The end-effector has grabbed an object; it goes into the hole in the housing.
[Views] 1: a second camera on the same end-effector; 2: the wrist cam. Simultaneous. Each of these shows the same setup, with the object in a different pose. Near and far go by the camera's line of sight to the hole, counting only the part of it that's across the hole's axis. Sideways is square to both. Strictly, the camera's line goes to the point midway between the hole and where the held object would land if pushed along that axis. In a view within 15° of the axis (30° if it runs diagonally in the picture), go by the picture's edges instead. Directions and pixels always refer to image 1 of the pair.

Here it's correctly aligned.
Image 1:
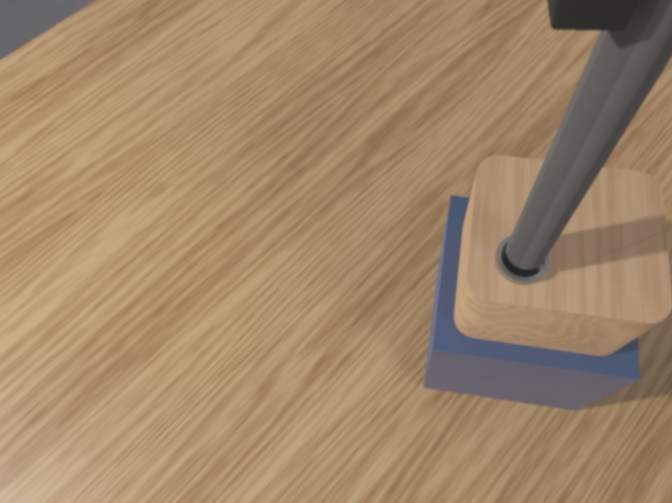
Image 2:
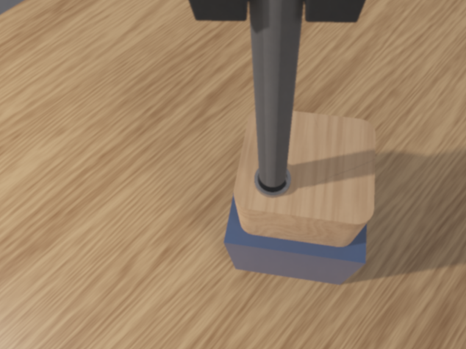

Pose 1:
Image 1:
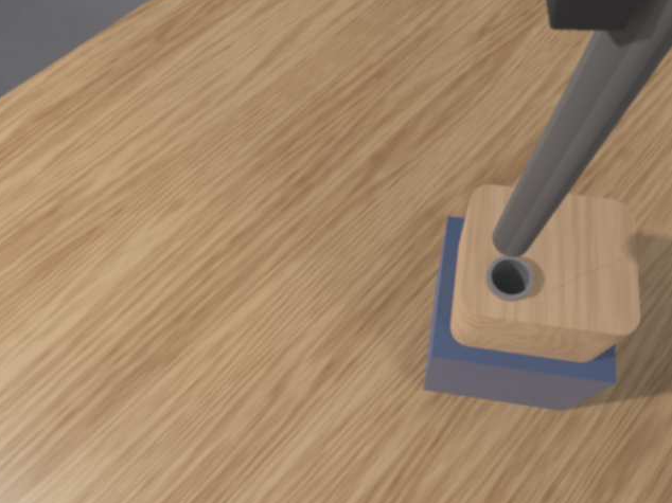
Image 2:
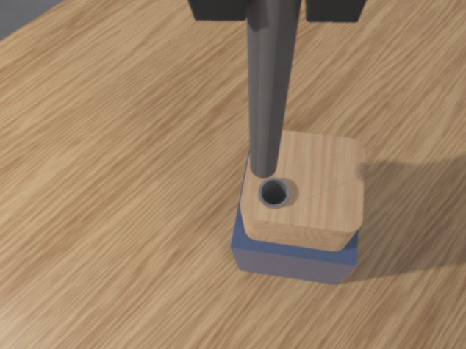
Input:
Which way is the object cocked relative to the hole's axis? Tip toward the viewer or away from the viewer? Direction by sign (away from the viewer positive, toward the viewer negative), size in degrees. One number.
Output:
1

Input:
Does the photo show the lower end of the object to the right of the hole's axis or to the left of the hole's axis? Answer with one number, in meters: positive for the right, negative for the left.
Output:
-0.0042

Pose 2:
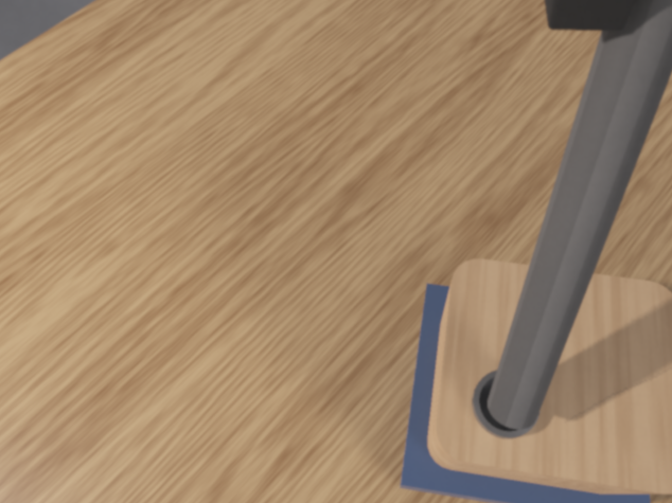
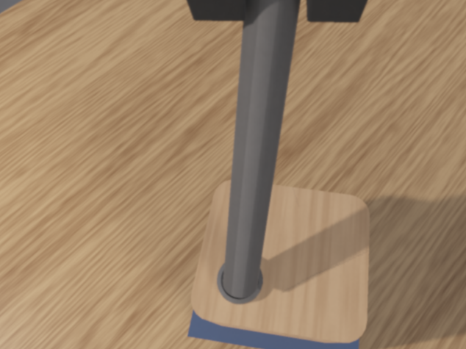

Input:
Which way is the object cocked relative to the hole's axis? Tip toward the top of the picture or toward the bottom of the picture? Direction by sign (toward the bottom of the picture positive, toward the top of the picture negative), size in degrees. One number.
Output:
32

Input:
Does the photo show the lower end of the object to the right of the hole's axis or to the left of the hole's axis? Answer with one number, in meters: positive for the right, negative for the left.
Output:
0.0004
